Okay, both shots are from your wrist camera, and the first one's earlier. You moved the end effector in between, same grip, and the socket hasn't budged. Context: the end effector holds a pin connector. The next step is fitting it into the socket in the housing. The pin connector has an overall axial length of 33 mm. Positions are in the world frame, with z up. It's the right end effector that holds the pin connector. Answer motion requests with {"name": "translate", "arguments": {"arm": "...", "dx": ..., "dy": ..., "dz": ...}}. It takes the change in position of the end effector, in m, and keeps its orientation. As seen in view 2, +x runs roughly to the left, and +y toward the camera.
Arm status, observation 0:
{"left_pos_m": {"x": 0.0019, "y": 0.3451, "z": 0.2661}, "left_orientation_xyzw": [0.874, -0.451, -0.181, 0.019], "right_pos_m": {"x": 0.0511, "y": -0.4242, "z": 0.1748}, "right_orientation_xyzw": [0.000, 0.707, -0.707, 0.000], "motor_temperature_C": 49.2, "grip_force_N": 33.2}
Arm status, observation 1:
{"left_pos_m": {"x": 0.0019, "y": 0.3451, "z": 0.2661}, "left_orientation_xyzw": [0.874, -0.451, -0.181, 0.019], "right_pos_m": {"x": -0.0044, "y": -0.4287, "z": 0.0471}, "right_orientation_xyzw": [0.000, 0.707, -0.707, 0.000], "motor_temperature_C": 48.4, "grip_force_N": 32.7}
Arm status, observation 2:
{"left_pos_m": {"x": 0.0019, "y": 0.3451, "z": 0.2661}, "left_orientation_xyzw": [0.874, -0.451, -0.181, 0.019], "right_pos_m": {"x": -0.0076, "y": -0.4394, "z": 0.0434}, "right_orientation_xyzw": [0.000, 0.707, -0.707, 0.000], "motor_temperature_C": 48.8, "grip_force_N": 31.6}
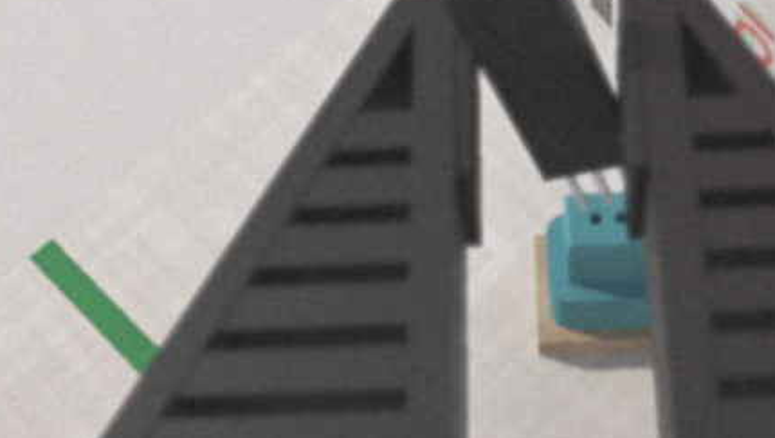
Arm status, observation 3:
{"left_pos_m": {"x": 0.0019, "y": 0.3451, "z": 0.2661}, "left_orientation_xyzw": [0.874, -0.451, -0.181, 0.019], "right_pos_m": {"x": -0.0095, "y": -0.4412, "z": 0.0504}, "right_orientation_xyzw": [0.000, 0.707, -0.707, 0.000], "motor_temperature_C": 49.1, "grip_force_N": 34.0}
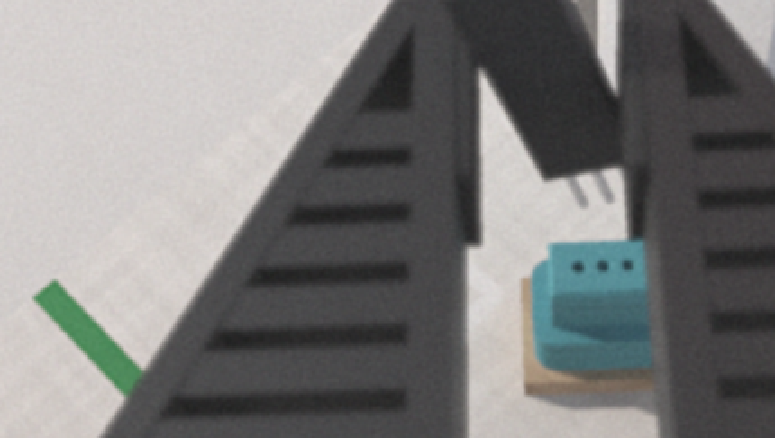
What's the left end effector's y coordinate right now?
0.3451 m

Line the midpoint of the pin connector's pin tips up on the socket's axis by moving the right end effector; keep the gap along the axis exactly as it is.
{"name": "translate", "arguments": {"arm": "right", "dx": 0.0005, "dy": 0.0008, "dz": 0.0000}}

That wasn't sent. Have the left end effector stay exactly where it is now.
{"name": "translate", "arguments": {"arm": "left", "dx": 0.0000, "dy": 0.0000, "dz": 0.0000}}
